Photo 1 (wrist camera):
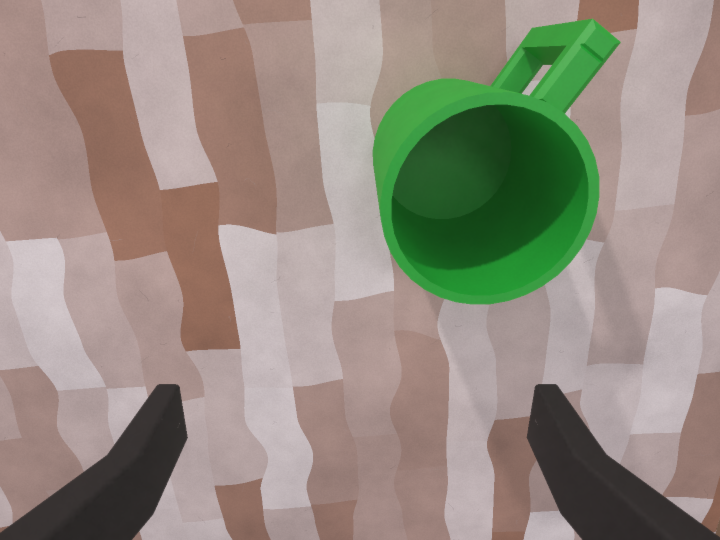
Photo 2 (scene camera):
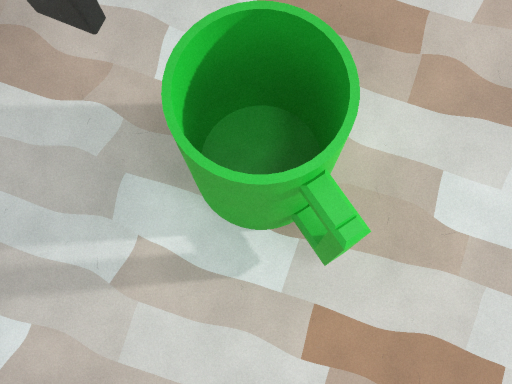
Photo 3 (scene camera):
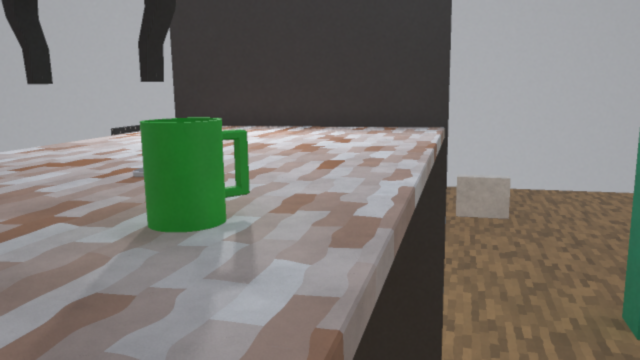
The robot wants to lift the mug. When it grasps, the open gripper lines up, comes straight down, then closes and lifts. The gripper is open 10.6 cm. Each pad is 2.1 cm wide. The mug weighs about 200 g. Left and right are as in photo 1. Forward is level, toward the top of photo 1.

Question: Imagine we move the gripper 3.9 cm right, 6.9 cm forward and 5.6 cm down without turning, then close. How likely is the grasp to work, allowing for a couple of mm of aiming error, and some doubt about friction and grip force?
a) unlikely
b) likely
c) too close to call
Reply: b
